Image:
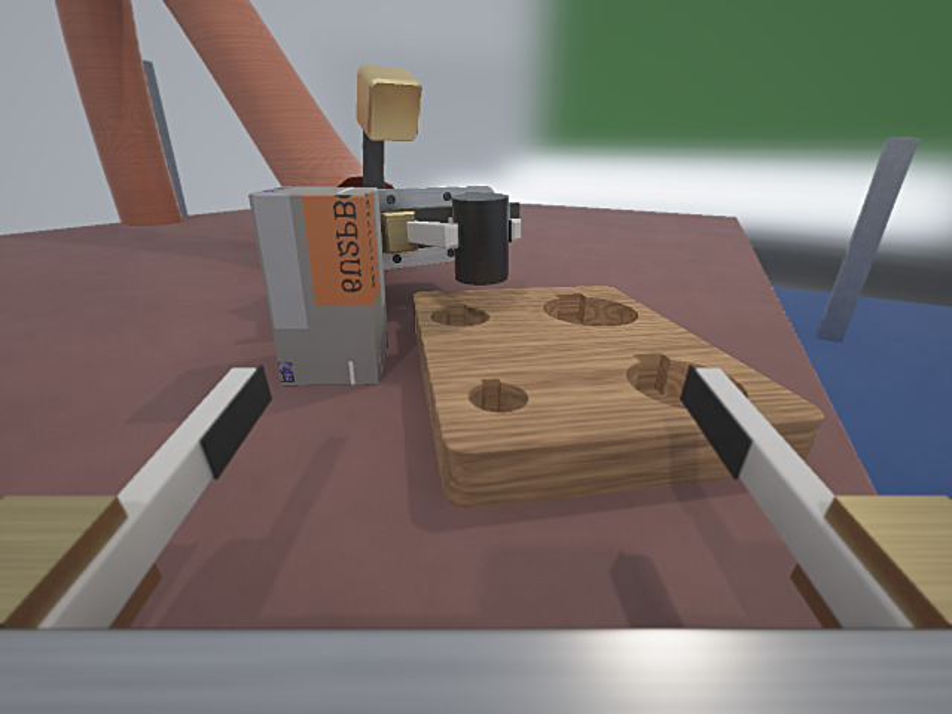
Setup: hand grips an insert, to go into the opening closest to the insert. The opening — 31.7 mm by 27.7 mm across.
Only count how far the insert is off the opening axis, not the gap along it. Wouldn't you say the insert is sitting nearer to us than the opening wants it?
No

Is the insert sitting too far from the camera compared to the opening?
Yes

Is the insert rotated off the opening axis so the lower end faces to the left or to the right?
Right

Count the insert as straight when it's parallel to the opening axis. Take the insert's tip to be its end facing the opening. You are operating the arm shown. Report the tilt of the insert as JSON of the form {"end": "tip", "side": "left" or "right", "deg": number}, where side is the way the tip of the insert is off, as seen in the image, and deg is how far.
{"end": "tip", "side": "right", "deg": 2}

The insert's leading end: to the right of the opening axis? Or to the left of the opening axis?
Right

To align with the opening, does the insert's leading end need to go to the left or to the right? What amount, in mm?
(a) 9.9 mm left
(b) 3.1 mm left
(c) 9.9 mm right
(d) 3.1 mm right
a

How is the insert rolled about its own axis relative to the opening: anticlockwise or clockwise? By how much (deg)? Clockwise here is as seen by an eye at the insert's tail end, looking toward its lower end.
Anticlockwise, 2°
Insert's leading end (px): (481, 277)
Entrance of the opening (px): (460, 315)
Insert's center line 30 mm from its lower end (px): (480, 210)
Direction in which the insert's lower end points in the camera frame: [0.02, 0.89, 0.46]
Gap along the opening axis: 18.0 mm
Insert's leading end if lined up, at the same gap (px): (460, 278)
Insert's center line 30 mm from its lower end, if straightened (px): (483, 210)
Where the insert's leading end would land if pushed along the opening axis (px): (480, 313)
